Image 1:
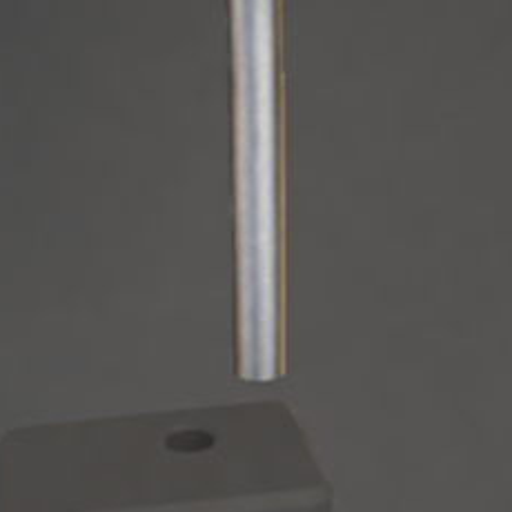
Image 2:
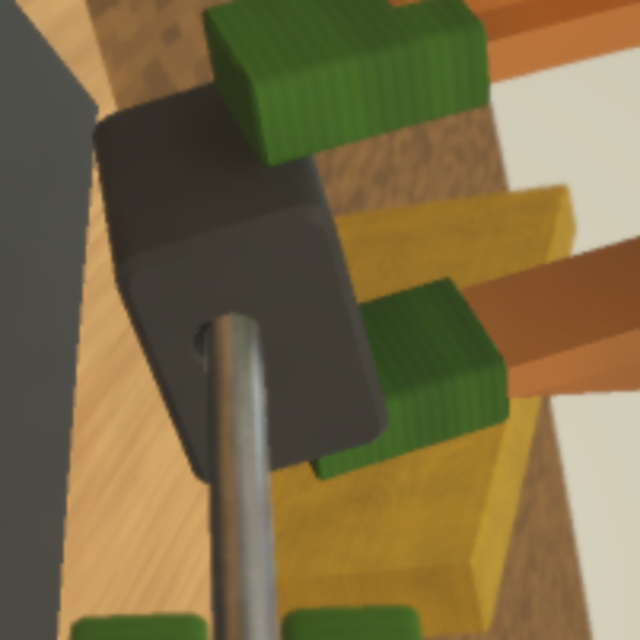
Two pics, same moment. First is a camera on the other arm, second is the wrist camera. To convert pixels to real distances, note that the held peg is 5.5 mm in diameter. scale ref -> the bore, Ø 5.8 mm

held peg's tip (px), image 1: (259, 372)
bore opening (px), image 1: (189, 437)
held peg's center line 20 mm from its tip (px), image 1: (257, 186)
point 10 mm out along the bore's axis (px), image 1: (185, 355)
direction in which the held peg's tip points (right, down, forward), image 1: [0.04, 0.90, 0.43]
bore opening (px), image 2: (221, 343)
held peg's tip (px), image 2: (233, 335)
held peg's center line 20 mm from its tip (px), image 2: (239, 481)
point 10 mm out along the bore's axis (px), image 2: (235, 407)
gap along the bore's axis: 8 mm
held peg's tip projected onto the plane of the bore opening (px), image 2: (221, 284)
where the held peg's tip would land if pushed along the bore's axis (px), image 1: (260, 439)
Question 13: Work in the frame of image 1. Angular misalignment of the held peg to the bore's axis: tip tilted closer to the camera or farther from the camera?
closer
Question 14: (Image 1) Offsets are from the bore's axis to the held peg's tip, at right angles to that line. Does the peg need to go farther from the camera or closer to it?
Farther from the camera, by 1 mm.
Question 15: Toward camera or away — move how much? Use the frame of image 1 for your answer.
1 mm away from the camera.
